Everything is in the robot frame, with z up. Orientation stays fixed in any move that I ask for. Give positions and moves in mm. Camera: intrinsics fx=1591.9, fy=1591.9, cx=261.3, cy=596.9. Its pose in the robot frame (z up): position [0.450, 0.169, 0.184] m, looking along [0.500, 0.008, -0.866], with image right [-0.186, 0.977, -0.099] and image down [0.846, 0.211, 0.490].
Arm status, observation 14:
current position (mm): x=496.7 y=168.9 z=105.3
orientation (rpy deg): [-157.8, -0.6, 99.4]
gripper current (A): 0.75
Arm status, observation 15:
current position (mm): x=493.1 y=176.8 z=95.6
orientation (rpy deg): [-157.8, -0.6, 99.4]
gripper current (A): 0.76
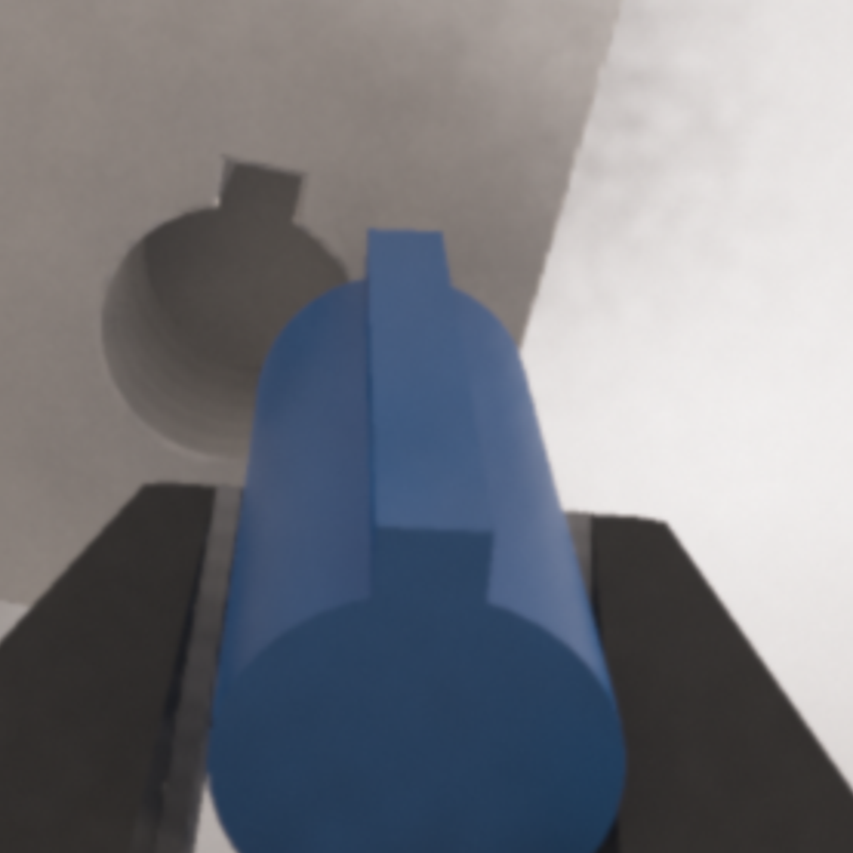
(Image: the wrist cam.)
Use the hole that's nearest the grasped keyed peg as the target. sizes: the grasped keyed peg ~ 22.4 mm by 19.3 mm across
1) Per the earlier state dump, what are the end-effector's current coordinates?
x=493.1 y=176.8 z=95.6
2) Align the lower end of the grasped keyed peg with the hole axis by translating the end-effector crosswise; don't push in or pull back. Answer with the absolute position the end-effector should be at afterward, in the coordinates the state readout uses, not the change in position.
x=493.8 y=164.3 z=95.6
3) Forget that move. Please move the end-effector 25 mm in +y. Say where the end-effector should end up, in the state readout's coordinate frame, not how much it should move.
x=493.1 y=201.8 z=95.6
